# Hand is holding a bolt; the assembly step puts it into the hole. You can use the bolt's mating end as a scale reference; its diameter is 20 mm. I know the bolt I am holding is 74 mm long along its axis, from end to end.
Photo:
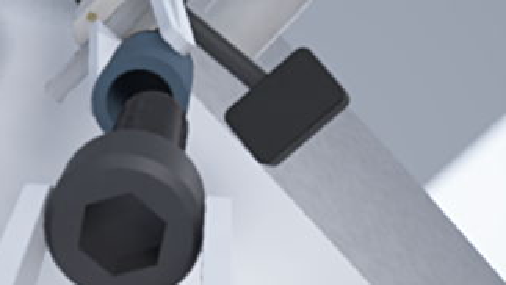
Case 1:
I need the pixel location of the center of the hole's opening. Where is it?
(139, 102)
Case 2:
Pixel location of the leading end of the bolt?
(152, 125)
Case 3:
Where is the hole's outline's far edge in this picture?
(129, 133)
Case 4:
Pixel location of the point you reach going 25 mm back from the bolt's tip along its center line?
(144, 153)
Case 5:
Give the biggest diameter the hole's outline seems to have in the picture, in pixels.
69 px
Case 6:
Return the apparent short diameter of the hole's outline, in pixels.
66 px
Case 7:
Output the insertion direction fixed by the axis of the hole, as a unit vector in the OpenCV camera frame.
[0.01, -0.38, 0.93]
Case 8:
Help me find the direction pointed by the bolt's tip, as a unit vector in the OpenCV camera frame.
[0.01, -0.38, 0.93]
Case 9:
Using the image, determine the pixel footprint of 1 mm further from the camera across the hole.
3.1
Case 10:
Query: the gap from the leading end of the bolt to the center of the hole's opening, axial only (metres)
0.0273 m
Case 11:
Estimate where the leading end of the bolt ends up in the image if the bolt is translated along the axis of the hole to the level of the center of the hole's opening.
(160, 100)
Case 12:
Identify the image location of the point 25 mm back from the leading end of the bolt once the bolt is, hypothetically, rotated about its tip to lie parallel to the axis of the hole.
(144, 153)
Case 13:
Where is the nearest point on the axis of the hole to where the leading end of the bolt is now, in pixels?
(130, 127)
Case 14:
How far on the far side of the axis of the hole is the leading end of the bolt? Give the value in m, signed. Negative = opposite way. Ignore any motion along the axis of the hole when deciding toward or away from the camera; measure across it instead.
-0.0027
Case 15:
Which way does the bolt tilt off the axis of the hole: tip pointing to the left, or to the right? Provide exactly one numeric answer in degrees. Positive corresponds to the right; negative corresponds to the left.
0
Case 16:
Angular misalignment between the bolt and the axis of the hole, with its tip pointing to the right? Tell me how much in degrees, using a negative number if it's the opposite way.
0
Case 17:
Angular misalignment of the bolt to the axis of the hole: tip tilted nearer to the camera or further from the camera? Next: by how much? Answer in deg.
0 deg
